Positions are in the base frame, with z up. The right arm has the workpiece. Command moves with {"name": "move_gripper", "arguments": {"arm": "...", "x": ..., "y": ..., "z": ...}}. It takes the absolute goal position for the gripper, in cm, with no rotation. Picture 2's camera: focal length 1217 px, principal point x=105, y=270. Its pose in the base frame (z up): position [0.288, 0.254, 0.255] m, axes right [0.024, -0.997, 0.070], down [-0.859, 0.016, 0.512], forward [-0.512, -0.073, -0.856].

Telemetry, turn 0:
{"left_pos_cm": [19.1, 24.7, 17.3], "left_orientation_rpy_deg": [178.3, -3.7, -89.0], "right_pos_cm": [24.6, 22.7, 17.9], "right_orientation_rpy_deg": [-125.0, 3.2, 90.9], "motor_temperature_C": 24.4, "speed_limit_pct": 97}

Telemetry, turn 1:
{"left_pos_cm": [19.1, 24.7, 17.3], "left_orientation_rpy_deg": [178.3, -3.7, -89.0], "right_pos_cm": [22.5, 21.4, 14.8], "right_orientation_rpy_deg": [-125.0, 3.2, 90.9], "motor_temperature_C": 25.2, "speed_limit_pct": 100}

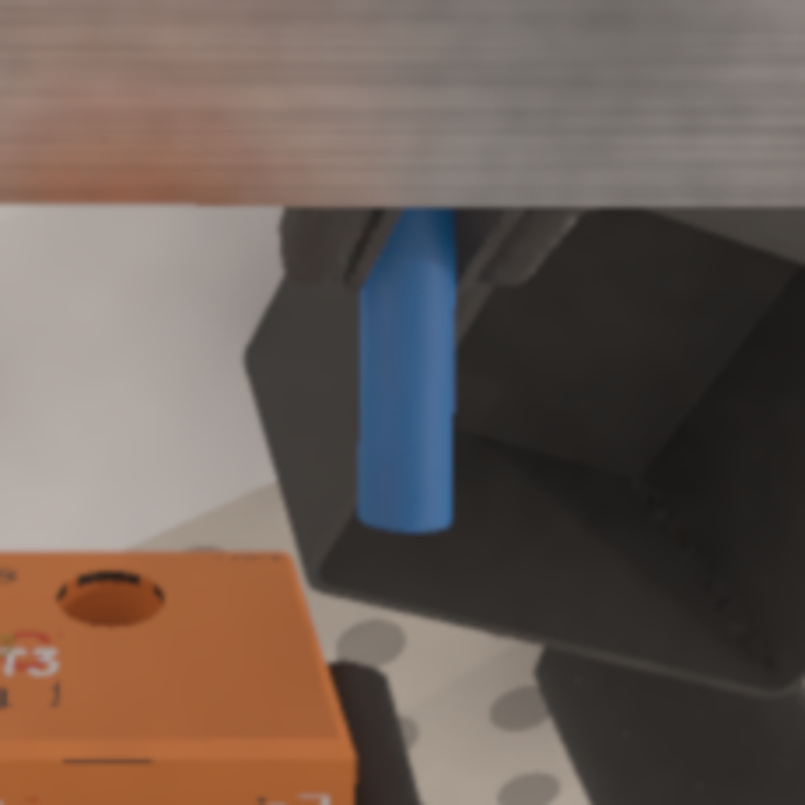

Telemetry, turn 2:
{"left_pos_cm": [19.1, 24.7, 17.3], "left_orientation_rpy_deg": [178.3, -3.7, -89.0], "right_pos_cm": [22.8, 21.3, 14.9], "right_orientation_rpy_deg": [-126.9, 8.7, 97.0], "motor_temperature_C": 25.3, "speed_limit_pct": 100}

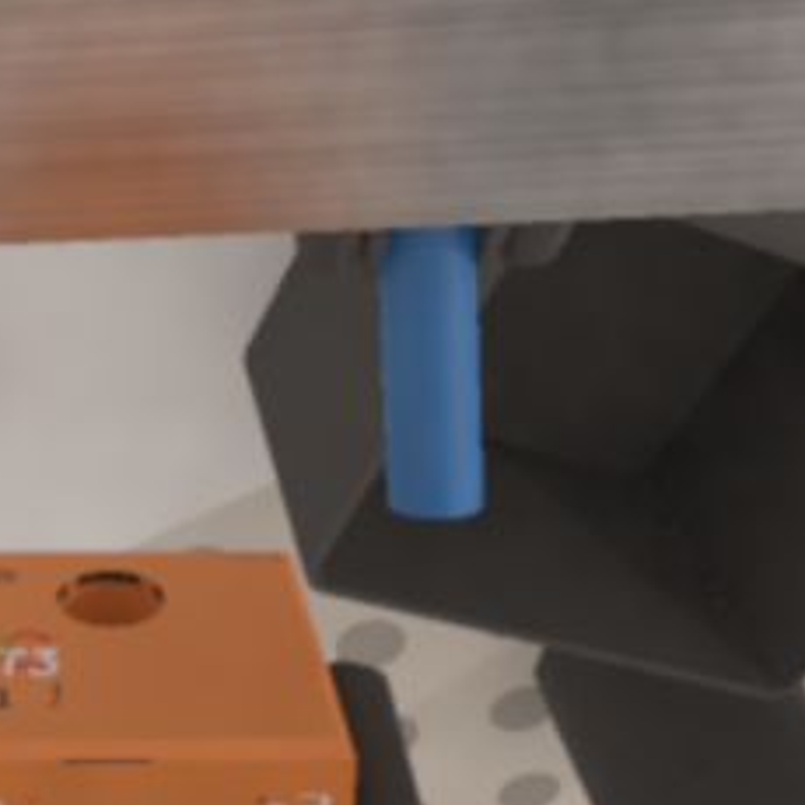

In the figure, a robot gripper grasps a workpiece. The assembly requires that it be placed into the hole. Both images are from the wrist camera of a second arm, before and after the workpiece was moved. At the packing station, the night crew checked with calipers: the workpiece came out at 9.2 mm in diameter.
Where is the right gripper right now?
[22.8, 21.3, 14.9]

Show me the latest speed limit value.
100%
